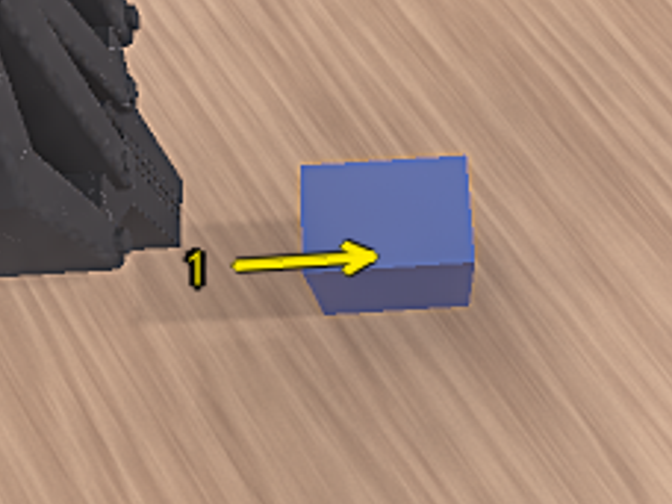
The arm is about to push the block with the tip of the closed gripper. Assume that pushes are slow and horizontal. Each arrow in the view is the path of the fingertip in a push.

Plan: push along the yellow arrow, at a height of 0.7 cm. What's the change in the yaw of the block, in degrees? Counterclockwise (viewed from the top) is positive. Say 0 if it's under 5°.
0

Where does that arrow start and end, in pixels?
From (237, 265) to (370, 256)
